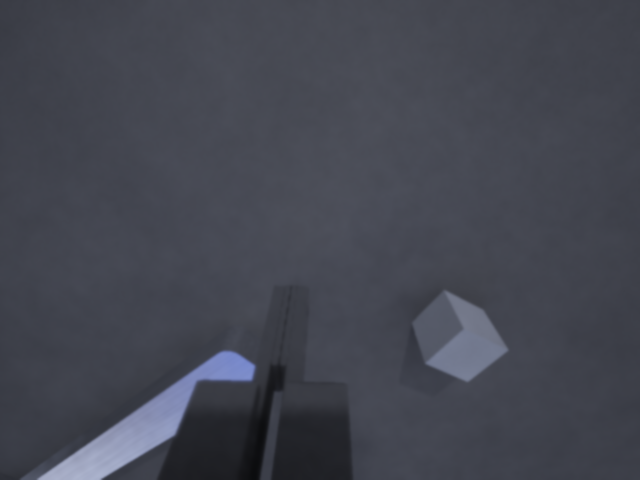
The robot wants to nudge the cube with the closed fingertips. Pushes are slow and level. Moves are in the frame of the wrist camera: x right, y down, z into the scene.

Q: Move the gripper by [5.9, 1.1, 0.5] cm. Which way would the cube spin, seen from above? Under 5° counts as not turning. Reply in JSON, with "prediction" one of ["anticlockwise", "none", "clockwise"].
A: {"prediction": "clockwise"}

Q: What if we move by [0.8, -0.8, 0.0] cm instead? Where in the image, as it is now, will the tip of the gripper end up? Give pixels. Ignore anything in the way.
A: [315, 274]
